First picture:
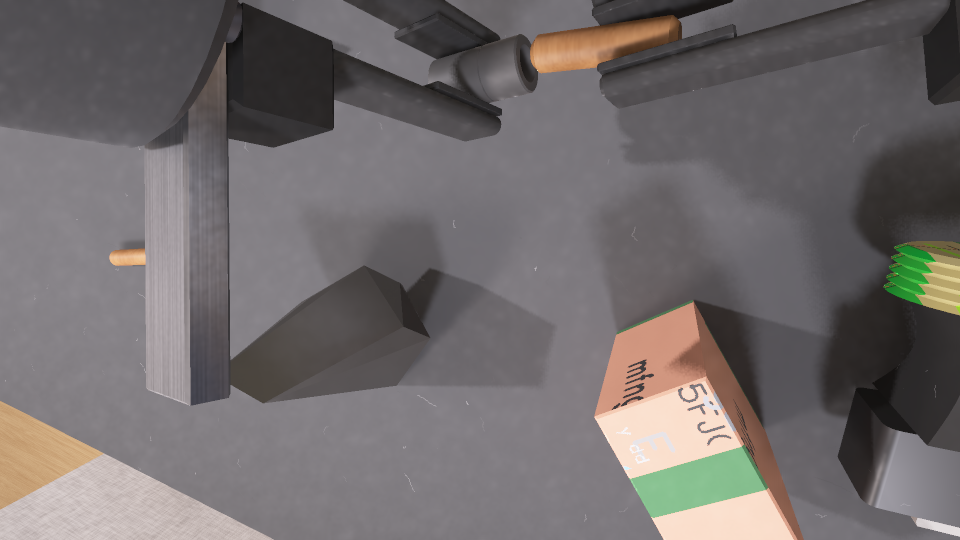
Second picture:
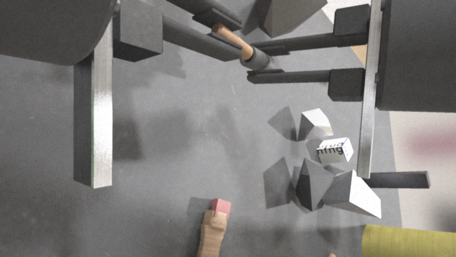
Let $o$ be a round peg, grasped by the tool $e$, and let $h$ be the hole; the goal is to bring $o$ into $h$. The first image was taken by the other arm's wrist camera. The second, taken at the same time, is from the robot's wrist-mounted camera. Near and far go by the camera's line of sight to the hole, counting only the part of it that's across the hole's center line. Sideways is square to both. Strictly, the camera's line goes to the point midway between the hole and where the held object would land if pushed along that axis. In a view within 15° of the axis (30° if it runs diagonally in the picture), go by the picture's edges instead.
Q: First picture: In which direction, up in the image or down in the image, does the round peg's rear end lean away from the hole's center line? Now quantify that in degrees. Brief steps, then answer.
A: Leading end at (534, 54)
30 mm back along its center line: (677, 37)
If it were straight, that would be at (677, 14)
The difference has a component of 21.6 px down in the image
At about 5.59 px/mm, that's 21.6 / 5.59 = 3.9 mm
Its rear end leans asin(3.9 / 30) = 7° that way, so its leading end points up in the image
Final answer: Down, 7 degrees
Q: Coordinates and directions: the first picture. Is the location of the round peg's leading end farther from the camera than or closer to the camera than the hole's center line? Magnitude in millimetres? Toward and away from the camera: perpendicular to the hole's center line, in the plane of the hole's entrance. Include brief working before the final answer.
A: The first picture: leading end at (534, 54), hole at (527, 63)
The second picture: leading end at (248, 54), hole at (247, 56)
Let g be the gap along the axis, d the offset away from the first picture's camera, and s the offset downward in the first picture
s ≈ -1.4 mm
In the first picture it looks 1.9 mm out along the axis: 0.93 g + 0.37 d = 1.9
In the second picture it looks -1.2 mm across the axis (down is positive): 0.8 d - 0.59 s = -1.2
Solving: g = 3.1 mm, d = -2.5 mm
Final answer: Closer, 2.5 mm
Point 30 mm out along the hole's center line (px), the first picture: (663, 26)
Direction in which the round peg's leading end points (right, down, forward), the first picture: [-0.87, -0.10, 0.48]
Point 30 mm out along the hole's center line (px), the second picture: (215, 39)
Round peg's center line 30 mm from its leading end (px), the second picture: (215, 29)
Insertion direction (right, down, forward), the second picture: [0.62, 0.04, 0.78]
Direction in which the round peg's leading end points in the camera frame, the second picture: [0.62, 0.17, 0.76]
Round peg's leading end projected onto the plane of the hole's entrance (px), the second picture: (251, 55)
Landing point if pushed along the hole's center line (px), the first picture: (522, 58)
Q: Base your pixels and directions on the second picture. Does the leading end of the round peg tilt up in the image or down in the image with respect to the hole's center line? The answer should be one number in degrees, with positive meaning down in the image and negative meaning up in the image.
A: +6
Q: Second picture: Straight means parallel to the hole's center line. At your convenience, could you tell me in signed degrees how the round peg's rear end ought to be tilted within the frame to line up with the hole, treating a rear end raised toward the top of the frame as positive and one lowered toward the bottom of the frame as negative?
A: -6°
